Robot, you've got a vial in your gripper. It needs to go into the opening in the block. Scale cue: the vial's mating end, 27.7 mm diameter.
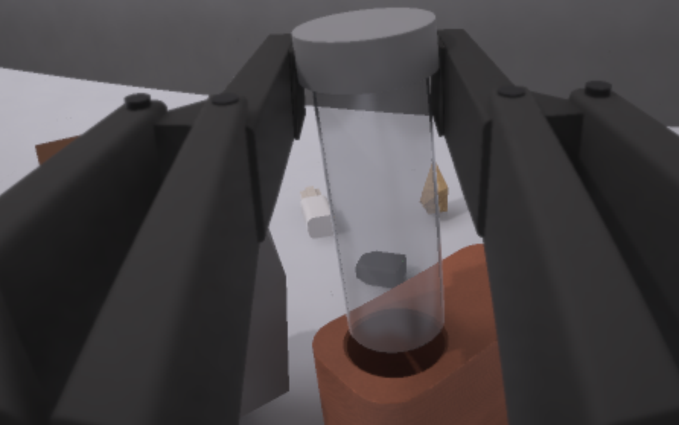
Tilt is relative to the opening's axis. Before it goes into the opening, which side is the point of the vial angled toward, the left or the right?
It's angled toward the right.
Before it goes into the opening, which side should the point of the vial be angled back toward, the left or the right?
It should be angled back toward the left.
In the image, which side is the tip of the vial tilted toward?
Right
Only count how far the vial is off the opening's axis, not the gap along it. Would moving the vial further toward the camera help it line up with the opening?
Yes
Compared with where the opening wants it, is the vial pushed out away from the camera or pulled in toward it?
Pushed out
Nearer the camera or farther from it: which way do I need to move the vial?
Nearer the camera.
